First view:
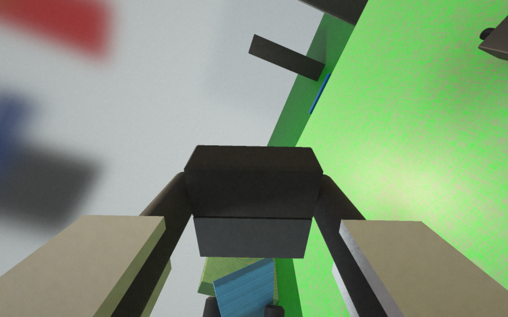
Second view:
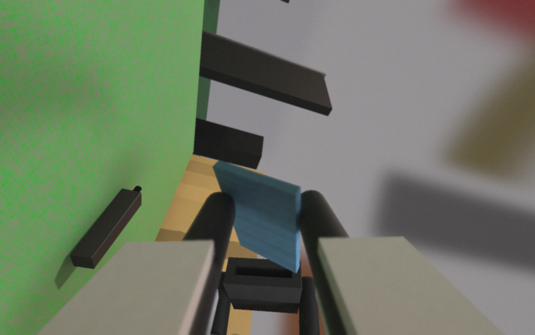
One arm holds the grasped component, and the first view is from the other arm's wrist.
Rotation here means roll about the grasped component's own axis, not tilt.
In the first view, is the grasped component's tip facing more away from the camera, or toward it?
toward
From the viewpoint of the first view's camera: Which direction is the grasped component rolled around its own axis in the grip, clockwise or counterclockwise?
counterclockwise
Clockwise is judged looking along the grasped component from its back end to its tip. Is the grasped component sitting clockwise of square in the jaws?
yes
